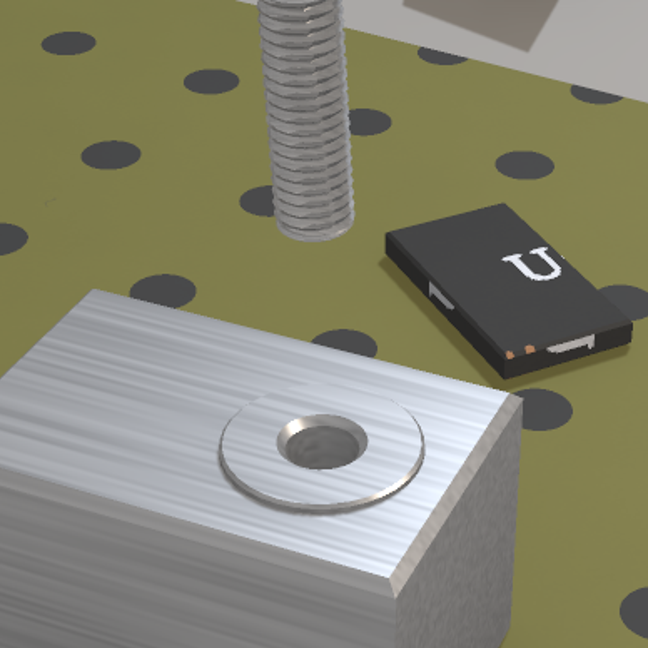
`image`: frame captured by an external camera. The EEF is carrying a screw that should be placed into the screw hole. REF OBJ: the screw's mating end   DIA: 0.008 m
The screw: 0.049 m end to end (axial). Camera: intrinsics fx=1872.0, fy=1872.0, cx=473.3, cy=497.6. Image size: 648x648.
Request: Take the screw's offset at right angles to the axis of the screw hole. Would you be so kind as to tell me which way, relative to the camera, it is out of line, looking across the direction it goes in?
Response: Toward the camera
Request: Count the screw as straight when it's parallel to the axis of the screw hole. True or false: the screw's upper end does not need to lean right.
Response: false
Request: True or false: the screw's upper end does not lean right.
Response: true
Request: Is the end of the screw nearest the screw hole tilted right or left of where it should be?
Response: right
